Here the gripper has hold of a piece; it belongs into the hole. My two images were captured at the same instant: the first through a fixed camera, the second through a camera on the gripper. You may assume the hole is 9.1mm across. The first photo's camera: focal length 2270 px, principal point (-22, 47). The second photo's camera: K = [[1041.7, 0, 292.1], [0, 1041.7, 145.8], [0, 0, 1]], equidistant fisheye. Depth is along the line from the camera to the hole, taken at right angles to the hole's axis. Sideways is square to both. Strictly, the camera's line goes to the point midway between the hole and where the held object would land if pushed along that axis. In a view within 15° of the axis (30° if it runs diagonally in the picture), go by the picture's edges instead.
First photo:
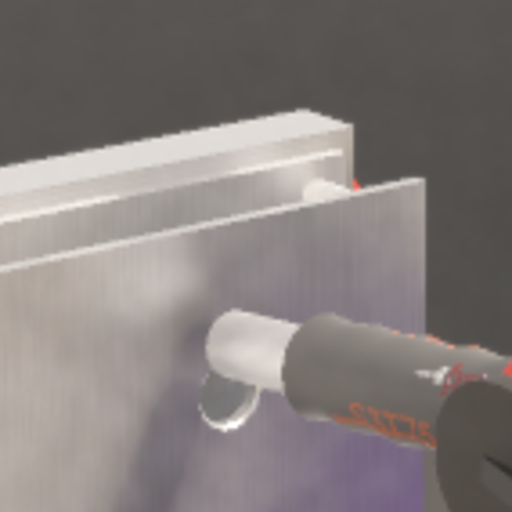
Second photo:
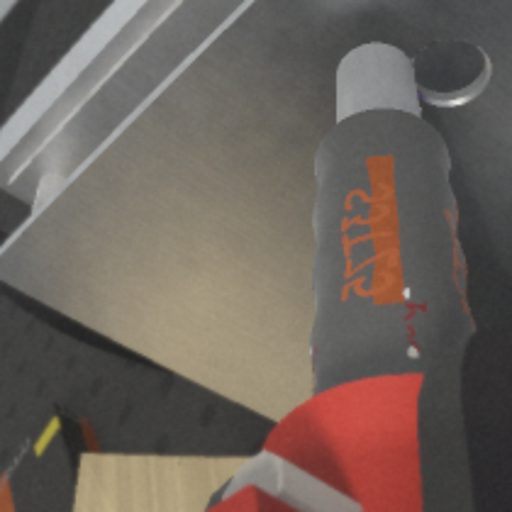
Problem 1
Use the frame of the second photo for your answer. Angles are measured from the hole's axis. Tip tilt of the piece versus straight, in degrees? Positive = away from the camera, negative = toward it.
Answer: +7.9°
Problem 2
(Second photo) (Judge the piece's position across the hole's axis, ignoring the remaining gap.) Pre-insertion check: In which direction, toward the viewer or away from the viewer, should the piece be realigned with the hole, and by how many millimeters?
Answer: Away from the viewer, 5.4 mm
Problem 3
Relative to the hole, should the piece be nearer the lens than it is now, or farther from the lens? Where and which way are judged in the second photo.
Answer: Farther
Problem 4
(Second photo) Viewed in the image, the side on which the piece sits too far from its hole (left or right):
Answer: Left
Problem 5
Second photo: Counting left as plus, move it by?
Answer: -8.4 mm
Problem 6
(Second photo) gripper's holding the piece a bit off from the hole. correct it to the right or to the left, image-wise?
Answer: to the right
